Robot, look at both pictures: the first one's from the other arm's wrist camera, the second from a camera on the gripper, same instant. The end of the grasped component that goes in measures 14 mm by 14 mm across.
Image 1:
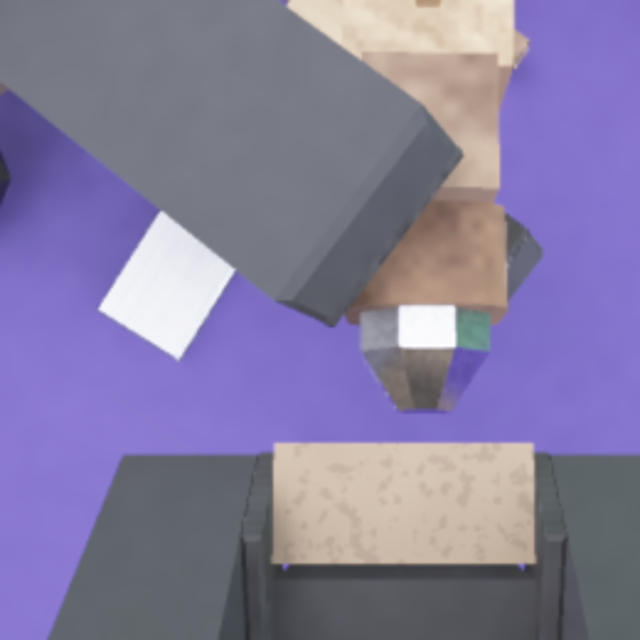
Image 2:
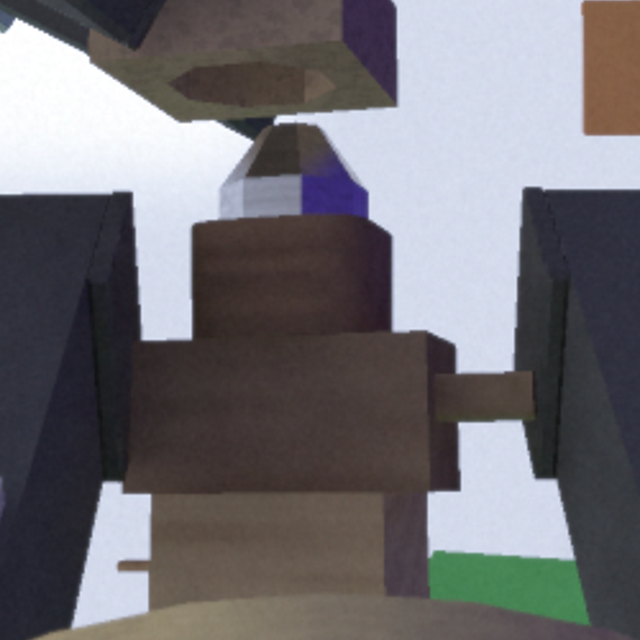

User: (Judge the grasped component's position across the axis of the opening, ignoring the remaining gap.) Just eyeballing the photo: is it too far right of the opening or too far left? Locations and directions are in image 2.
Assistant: It's too far right.

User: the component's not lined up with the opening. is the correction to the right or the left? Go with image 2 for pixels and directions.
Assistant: to the left

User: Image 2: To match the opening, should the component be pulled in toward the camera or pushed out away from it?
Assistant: Pulled in

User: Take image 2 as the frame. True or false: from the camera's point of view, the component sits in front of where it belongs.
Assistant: False
